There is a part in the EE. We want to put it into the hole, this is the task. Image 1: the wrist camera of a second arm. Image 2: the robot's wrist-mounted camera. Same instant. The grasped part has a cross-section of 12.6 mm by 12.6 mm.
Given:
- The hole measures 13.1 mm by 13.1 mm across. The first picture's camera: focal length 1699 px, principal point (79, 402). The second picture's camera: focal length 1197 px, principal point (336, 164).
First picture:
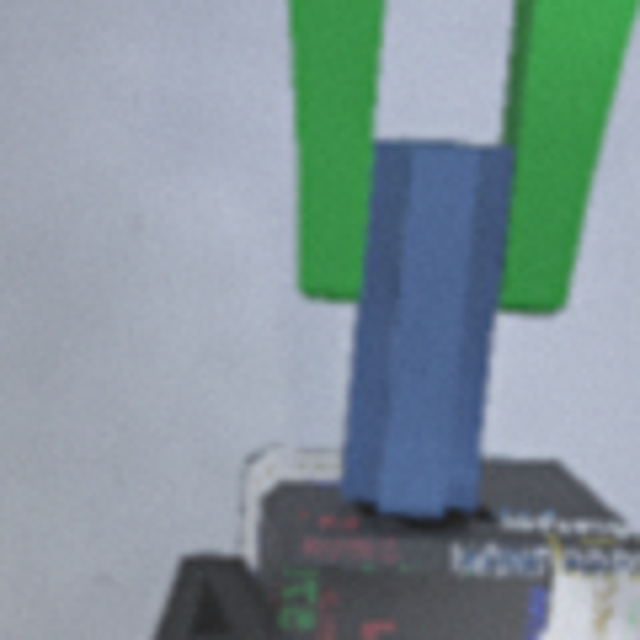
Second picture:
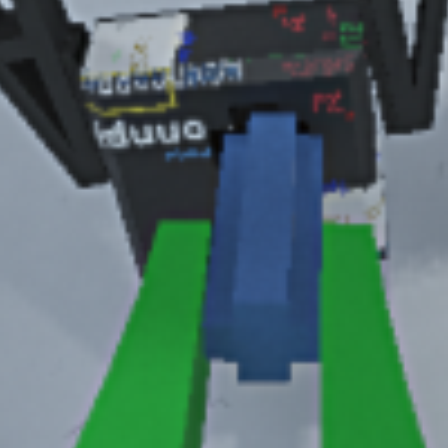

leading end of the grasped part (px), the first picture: (406, 495)
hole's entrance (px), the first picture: (424, 509)
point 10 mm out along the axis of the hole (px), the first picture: (434, 408)
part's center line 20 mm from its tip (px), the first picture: (425, 289)
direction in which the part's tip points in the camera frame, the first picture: [-0.05, 0.97, 0.23]
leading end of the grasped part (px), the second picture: (274, 153)
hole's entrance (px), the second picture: (260, 145)
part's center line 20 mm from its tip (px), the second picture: (267, 258)
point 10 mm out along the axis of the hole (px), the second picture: (256, 194)
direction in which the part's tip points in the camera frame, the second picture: [0.00, -0.62, 0.79]
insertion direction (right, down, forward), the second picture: [0.00, -0.62, 0.79]
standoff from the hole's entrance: 1 mm
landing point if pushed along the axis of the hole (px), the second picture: (274, 147)
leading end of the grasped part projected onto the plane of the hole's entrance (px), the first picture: (404, 506)
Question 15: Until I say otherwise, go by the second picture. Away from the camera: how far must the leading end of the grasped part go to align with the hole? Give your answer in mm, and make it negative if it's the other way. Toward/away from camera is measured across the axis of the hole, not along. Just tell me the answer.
0
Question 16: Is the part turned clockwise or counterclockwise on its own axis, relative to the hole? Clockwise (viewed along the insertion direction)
clockwise
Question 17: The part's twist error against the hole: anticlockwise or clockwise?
The twist error is clockwise.
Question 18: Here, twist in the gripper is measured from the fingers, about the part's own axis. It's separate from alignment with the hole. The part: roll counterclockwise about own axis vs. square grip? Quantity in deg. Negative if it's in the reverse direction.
0.0
